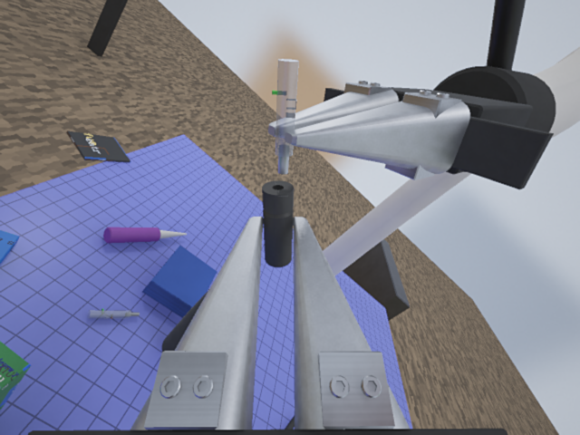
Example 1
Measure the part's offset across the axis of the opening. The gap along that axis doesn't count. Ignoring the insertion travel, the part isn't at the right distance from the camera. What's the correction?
Bring it closer to the camera.
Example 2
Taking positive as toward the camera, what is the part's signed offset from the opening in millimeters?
-3.0 mm
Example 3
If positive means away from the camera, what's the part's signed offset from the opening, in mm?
+3.0 mm
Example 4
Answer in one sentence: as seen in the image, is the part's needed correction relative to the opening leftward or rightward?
Its needed correction is leftward.
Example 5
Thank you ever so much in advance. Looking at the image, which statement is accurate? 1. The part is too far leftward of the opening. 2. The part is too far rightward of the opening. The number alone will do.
2
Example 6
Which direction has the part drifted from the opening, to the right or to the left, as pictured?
It has drifted to the right.
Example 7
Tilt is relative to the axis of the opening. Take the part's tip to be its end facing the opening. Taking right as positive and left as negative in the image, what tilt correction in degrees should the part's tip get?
2°
